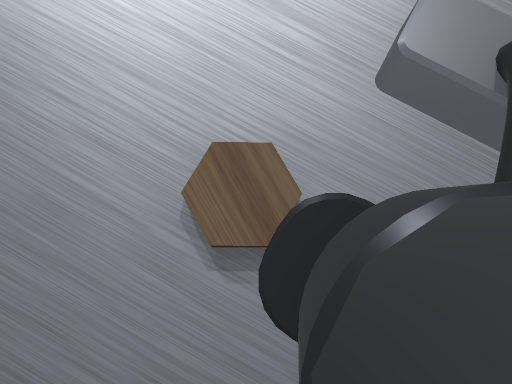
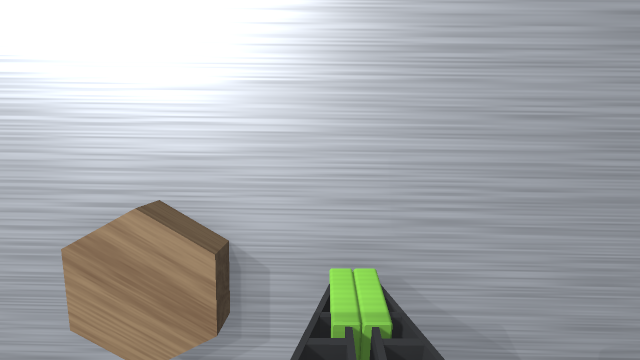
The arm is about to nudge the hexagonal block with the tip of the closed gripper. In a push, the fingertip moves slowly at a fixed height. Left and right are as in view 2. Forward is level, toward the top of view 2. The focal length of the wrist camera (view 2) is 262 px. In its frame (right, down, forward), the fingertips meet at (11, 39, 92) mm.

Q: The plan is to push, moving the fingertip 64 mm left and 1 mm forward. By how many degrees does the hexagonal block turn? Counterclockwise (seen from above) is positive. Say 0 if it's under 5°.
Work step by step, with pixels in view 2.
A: The push goes from (351, 290) to (170, 287).
In view 2, it goes mostly left.
The center of mass is at (152, 283).
The push's line passes through the center of mass.
Pushing left, through the center of mass, slides it with almost no turn.
Answer: 0
